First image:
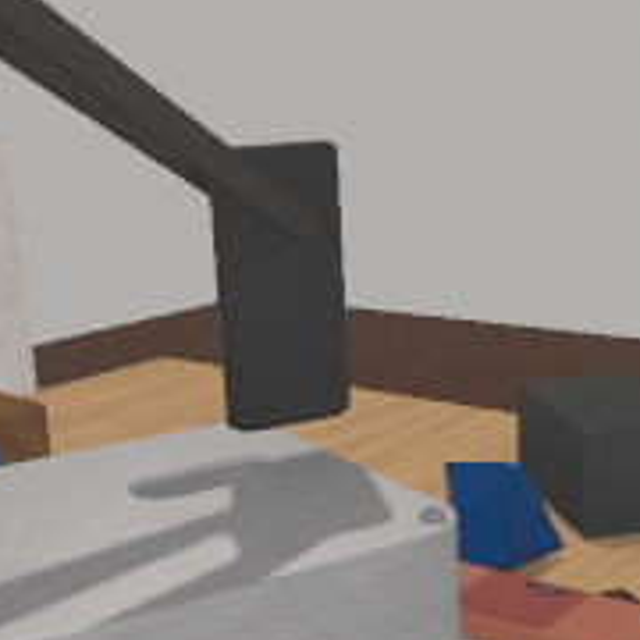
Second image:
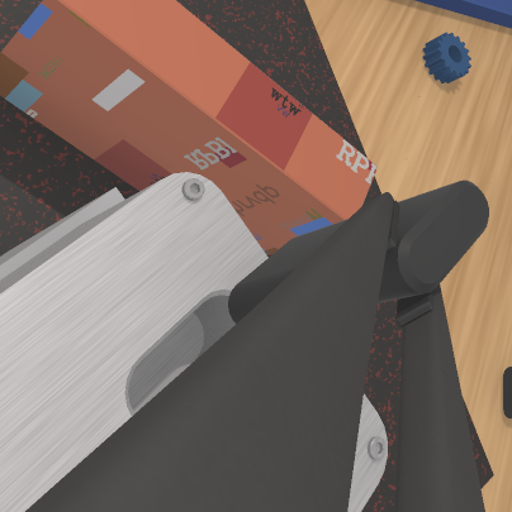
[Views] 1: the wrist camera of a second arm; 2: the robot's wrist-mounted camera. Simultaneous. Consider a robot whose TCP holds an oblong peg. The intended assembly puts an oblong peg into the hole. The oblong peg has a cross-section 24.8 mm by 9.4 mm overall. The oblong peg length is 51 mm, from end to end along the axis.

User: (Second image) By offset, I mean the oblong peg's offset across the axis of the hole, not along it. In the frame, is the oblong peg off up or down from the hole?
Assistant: up
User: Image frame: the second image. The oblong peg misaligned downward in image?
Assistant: No
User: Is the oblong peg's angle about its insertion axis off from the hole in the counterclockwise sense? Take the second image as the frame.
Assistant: No.
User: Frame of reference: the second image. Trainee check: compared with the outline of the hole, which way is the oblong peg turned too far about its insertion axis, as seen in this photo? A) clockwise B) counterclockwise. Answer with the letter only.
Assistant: A
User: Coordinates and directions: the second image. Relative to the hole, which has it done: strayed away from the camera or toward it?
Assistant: away
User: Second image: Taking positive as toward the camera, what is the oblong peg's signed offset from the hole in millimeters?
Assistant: -15.2 mm
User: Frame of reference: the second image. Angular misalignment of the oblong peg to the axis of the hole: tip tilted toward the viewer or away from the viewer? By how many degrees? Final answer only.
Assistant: 0.0°
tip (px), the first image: [289, 419]
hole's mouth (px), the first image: [207, 476]
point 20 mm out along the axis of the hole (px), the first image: [199, 369]
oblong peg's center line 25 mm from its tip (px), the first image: [281, 289]
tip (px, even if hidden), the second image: [273, 281]
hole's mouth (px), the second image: [195, 355]
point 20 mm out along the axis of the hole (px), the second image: [250, 346]
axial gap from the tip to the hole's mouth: 7.0 mm
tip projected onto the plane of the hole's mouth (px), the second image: [255, 286]
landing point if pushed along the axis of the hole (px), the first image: [291, 454]
